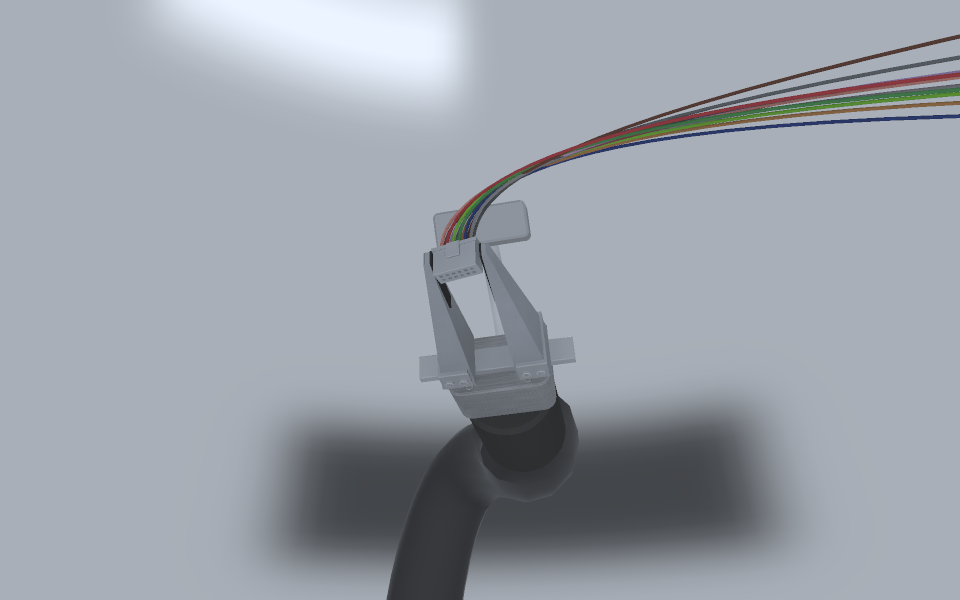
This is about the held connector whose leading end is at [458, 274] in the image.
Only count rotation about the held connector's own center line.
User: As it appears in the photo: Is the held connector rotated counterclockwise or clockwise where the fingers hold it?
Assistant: Counterclockwise

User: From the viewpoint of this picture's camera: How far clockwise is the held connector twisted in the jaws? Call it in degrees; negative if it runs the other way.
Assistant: -12

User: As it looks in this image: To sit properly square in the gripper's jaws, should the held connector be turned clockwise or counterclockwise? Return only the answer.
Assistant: Clockwise

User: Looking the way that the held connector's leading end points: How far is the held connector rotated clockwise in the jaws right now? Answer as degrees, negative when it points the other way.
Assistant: 12
